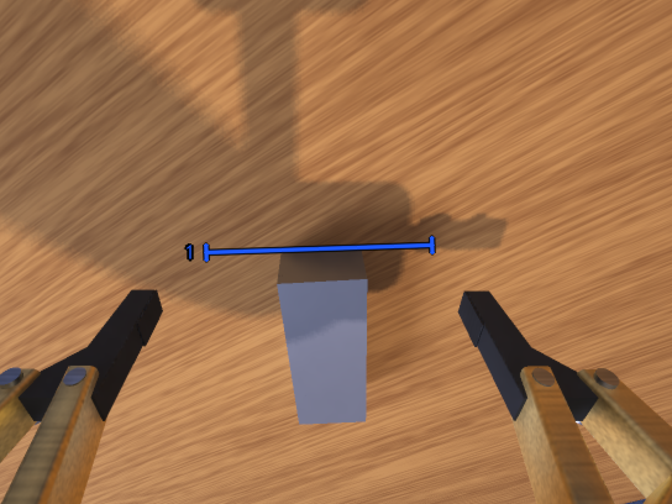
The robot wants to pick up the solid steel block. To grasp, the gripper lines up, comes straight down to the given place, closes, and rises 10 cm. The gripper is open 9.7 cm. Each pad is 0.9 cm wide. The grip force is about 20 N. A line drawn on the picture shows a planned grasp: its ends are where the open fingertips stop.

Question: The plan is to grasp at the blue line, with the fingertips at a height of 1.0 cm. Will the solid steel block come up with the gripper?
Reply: No
